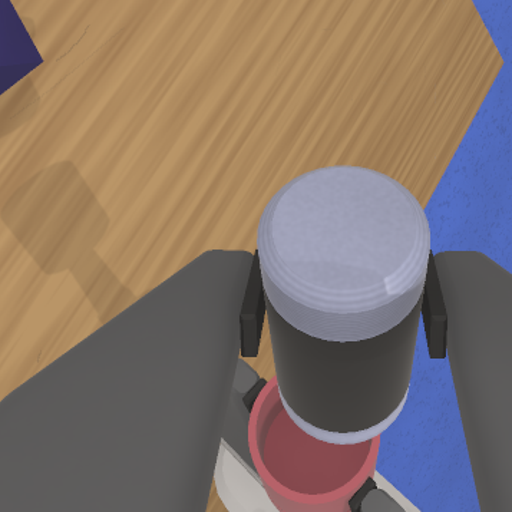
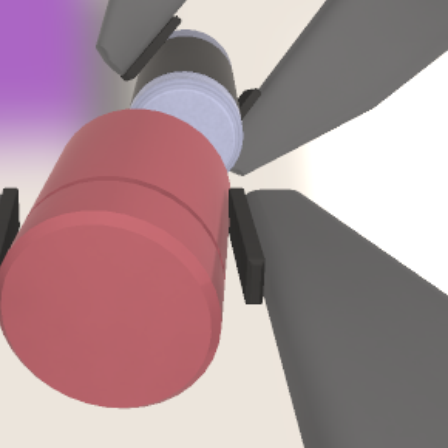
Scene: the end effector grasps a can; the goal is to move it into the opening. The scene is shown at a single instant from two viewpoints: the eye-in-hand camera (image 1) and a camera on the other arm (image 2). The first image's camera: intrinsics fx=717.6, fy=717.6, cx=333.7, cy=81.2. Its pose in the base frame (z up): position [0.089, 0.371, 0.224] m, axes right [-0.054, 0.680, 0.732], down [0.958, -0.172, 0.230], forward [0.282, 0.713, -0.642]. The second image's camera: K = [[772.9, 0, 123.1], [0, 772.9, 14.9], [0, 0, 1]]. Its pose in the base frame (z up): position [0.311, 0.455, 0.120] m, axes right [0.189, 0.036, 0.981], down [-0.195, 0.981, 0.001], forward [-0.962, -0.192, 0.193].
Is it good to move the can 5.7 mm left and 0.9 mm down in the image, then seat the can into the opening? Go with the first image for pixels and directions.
Not yet. Swing the can's tail end 7° down in the image, pivoting on its leading end. Then make that move, and guide it straight in.
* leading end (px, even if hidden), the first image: [343, 379]
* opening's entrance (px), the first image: [314, 428]
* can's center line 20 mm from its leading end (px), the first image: [343, 322]
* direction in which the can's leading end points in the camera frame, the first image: [0.01, 0.72, 0.70]
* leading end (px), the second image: [183, 139]
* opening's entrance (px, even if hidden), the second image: [141, 190]
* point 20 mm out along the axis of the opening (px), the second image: [158, 133]
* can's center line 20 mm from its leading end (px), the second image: [184, 105]
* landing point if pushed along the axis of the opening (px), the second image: [165, 219]
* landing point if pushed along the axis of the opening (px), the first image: [342, 423]
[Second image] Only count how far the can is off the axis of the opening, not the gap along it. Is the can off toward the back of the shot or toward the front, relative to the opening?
Toward the back
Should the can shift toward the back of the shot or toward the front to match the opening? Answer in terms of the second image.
Toward the front
